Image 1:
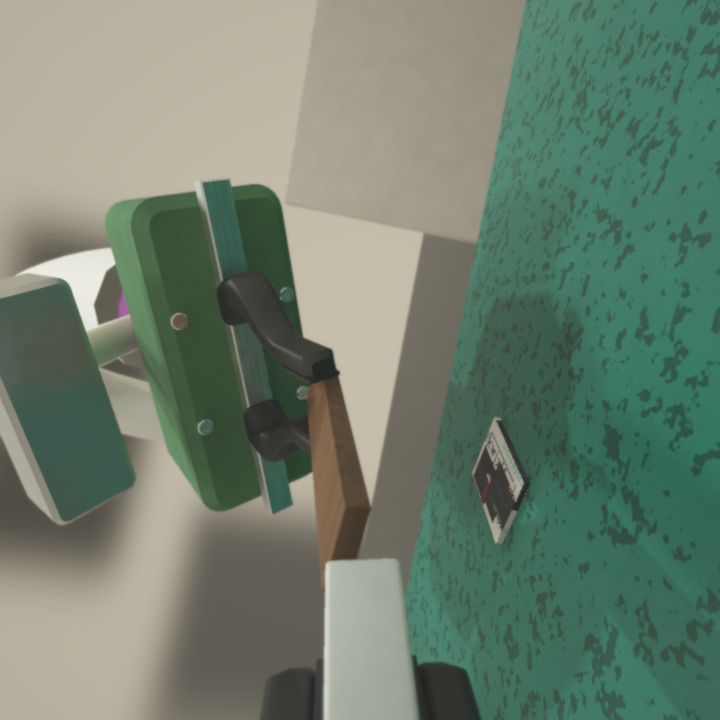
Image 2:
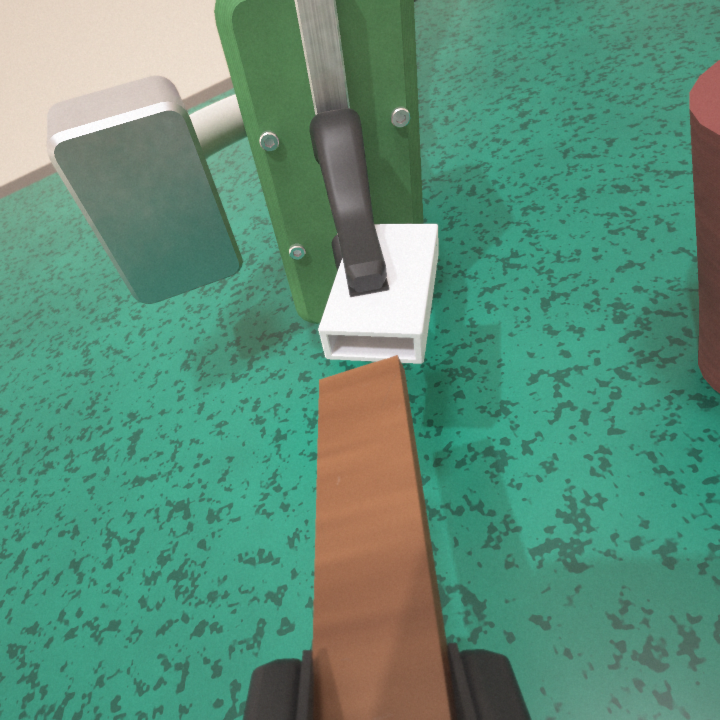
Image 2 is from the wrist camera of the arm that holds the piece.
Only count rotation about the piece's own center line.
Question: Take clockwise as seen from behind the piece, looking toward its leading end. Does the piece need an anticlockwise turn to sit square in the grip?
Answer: No
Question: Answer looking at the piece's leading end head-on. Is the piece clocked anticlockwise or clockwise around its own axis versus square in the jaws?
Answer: Clockwise
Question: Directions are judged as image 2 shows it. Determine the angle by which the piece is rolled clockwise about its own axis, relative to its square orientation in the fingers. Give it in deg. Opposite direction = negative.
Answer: -21
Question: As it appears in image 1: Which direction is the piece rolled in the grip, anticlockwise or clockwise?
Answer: Clockwise
